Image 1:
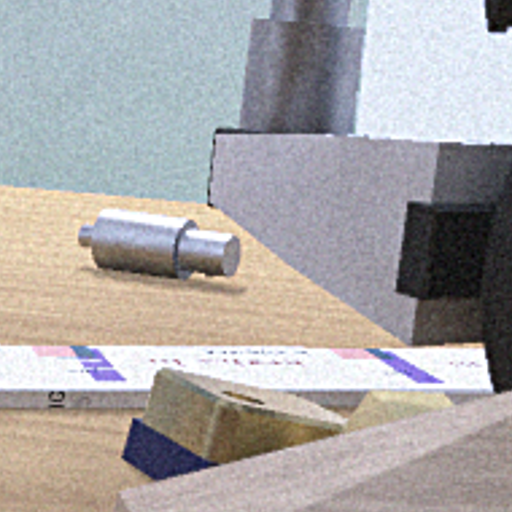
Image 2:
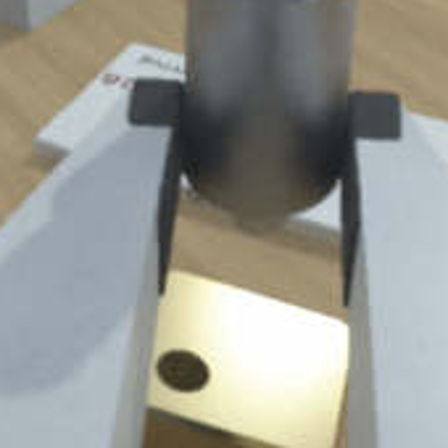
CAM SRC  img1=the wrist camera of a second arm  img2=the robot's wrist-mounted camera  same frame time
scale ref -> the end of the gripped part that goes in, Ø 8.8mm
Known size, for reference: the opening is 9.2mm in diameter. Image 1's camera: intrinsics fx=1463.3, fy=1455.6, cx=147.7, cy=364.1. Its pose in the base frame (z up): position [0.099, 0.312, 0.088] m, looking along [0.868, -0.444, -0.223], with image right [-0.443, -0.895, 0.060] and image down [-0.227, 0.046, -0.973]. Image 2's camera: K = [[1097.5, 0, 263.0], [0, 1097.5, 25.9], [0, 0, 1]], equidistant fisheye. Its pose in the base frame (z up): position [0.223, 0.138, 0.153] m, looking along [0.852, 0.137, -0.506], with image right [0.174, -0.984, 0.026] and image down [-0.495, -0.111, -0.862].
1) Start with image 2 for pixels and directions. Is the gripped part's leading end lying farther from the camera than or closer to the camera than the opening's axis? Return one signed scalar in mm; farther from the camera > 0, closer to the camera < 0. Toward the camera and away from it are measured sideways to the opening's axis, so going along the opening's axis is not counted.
7.1
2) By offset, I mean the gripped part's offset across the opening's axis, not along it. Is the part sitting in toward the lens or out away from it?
out
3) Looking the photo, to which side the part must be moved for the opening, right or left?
Left
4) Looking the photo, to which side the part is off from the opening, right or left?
Right
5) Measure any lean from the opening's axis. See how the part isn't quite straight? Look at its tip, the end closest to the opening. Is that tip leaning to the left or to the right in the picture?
Right
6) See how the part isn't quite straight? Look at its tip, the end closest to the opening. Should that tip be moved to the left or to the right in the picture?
Left
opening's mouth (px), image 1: [242, 397]
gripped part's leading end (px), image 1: [281, 245]
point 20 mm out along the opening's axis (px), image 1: [271, 300]
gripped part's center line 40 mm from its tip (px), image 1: [306, 42]
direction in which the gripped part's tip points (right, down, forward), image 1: [-0.10, 0.97, 0.24]
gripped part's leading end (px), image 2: [258, 216]
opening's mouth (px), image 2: [183, 370]
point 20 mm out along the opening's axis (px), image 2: [211, 290]
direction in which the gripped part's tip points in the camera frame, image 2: [-0.05, 0.84, 0.53]
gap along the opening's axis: 30.8 mm
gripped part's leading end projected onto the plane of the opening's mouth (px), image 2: [211, 346]
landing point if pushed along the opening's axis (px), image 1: [239, 391]
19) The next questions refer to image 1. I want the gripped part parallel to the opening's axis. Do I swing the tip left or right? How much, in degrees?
left, 9 degrees
